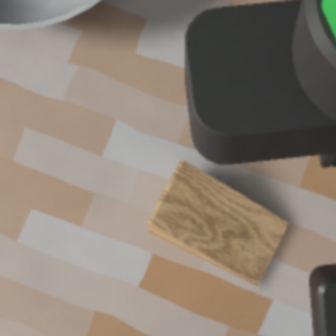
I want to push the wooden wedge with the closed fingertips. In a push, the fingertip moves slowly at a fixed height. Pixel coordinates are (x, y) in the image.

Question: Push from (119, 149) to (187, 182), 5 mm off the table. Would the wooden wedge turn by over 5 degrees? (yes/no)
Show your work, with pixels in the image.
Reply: In the image, it goes mostly right.
The center of mass is at (204, 217).
The push's line passes above the center of mass.
Pushing right, above the center of mass, turns it clockwise.
Answer: yes
